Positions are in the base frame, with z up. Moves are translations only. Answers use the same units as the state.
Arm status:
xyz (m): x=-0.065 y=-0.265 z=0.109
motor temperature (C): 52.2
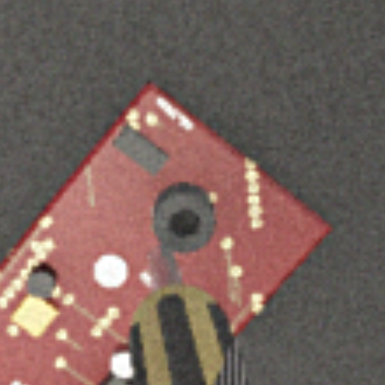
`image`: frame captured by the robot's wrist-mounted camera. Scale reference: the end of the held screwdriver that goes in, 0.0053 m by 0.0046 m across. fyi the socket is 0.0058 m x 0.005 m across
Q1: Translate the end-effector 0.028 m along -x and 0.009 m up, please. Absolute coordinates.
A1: x=-0.093 y=-0.265 z=0.118
